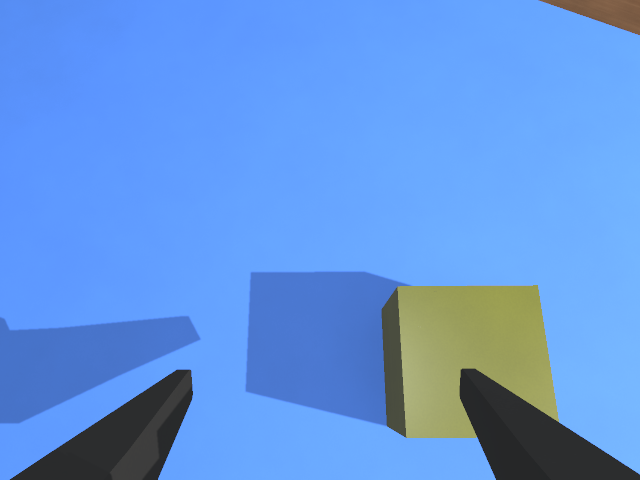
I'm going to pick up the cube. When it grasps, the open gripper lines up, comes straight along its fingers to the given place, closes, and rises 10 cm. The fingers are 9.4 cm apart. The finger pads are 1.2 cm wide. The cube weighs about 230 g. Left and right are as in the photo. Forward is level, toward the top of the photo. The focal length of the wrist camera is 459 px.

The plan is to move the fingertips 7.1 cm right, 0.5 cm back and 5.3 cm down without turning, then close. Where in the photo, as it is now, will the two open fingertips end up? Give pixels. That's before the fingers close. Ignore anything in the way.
(378, 394) and (586, 394)

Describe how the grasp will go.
It's held firmly, and lifts cleanly.

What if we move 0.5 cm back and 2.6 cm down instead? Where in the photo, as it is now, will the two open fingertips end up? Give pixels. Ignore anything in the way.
(209, 396) and (442, 395)

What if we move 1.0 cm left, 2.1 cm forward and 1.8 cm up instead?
(153, 315) and (439, 313)

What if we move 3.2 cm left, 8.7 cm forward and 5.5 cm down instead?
(173, 209) and (353, 208)

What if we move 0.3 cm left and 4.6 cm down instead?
(212, 384) and (423, 383)
